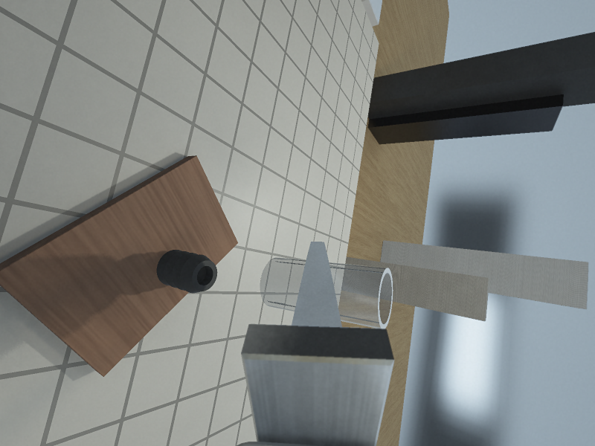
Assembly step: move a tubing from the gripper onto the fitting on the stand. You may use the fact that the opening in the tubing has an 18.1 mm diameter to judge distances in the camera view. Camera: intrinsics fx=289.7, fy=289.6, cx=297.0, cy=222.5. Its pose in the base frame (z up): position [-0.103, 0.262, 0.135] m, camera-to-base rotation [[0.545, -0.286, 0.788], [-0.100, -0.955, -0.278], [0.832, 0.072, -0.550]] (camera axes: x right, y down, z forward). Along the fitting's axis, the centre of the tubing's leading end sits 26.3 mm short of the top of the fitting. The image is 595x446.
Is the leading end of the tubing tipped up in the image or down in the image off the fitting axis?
Down
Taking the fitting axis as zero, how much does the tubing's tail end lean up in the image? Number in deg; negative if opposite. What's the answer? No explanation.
3.9
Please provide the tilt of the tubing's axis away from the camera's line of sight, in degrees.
55.9 degrees
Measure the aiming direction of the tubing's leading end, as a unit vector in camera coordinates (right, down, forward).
[-0.86, -0.02, 0.51]
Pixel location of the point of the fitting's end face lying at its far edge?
(216, 278)
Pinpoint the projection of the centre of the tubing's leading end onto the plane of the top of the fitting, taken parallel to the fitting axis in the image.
(232, 272)
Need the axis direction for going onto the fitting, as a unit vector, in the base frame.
[0.00, 0.00, -1.00]
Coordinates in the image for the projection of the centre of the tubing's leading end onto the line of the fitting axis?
(248, 287)
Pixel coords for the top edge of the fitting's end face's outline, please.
(209, 260)
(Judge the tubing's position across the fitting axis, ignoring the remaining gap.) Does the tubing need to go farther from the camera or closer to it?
Closer to the camera, by 16.0 mm.
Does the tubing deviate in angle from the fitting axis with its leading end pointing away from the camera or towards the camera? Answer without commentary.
Towards
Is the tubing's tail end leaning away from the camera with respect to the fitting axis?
Yes
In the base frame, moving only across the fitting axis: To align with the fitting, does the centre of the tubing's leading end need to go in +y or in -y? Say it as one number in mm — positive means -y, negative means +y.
-5.4
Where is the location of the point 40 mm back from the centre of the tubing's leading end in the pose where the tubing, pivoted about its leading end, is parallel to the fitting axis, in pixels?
(360, 301)
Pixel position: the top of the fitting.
(205, 275)
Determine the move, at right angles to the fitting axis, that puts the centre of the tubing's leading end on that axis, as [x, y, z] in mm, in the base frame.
[-15.7, 5.4, 0.0]
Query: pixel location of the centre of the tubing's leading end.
(274, 281)
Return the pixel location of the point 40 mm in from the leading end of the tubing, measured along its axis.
(362, 294)
